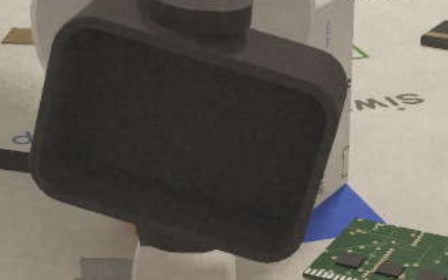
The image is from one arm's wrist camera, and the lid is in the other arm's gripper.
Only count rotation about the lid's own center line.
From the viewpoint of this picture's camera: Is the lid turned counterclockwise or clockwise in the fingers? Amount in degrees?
9° clockwise
